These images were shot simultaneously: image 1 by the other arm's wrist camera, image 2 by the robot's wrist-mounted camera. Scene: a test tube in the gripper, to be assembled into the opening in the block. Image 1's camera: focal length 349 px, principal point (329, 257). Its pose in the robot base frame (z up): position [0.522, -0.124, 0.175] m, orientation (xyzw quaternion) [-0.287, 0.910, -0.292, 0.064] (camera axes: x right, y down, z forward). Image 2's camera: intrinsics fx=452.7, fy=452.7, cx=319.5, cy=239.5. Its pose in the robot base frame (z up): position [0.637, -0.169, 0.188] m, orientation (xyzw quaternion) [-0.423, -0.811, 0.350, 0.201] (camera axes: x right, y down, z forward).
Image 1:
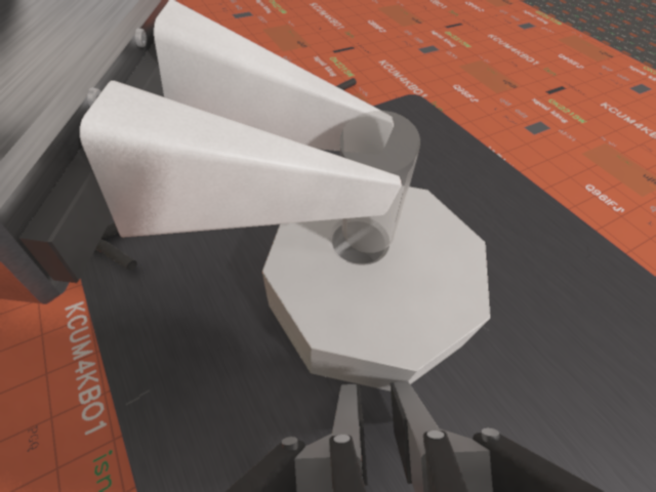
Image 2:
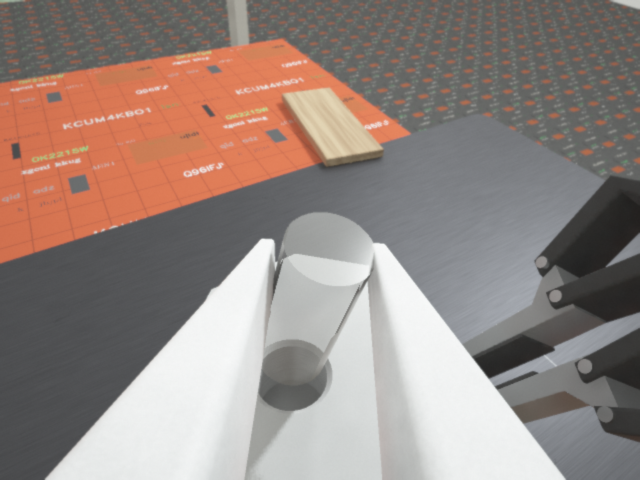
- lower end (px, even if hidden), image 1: (369, 229)
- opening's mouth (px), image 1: (359, 239)
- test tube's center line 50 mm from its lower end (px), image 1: (377, 163)
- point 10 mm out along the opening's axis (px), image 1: (361, 226)
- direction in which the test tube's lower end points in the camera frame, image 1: [0.05, 0.40, 0.92]
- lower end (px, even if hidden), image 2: (290, 352)
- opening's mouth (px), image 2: (291, 373)
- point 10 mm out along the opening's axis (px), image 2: (290, 359)
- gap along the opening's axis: 8.0 mm
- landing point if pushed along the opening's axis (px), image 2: (291, 364)
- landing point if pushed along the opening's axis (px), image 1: (366, 239)
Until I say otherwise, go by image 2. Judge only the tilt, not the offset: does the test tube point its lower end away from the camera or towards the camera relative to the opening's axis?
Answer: away
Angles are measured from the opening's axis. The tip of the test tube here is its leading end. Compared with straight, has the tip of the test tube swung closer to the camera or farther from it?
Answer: farther
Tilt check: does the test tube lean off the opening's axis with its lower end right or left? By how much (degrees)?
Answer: left, 11°
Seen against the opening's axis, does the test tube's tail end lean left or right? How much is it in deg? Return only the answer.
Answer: right, 11°
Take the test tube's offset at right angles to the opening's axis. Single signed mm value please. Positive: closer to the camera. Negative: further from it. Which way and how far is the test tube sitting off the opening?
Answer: -4.0
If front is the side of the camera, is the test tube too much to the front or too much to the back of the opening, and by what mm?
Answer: Too much to the back, 4.0 mm.
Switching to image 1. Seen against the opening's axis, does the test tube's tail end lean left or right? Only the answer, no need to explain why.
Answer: left
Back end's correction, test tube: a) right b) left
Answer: a
